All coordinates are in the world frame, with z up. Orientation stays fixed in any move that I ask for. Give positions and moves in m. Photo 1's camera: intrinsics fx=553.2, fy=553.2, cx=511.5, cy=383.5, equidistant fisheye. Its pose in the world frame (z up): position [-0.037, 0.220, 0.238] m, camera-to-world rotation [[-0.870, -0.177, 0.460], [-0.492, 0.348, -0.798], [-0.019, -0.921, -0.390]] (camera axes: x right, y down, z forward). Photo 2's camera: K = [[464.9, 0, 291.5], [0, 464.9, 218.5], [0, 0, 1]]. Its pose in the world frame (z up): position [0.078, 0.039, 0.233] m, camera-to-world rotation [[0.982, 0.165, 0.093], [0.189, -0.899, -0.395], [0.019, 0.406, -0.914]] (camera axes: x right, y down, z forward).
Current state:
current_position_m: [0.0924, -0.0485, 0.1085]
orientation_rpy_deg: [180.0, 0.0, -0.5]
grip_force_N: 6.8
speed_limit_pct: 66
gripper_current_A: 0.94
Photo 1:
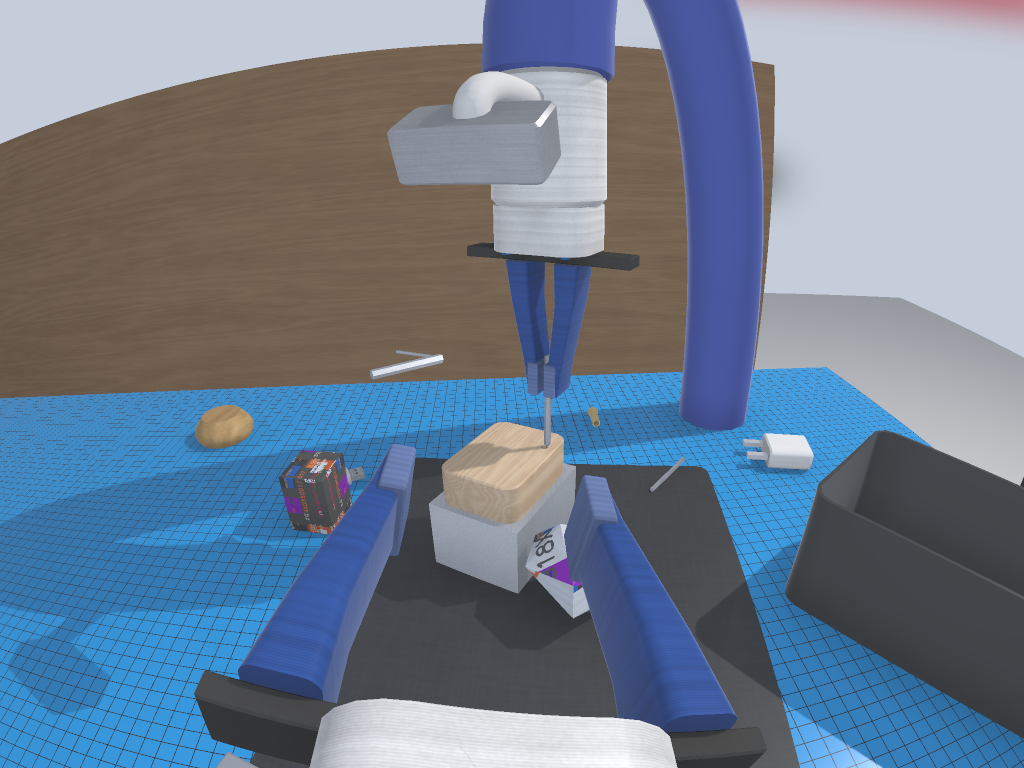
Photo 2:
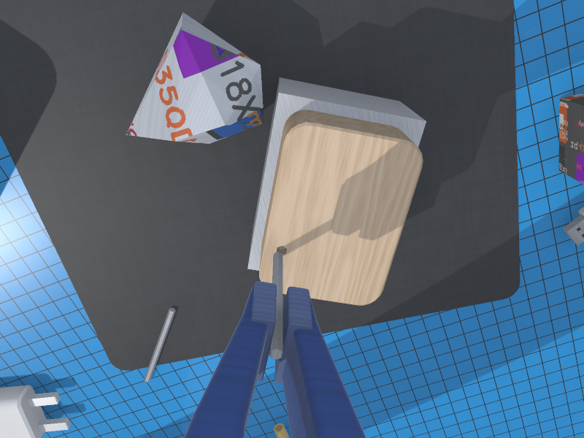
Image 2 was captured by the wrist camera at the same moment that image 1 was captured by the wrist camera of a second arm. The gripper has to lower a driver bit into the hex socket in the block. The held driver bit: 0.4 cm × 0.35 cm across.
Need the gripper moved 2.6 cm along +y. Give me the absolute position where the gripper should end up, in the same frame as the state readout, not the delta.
[0.0924, -0.0225, 0.1085]
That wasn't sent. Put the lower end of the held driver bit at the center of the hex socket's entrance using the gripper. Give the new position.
[0.0935, -0.0467, 0.1073]
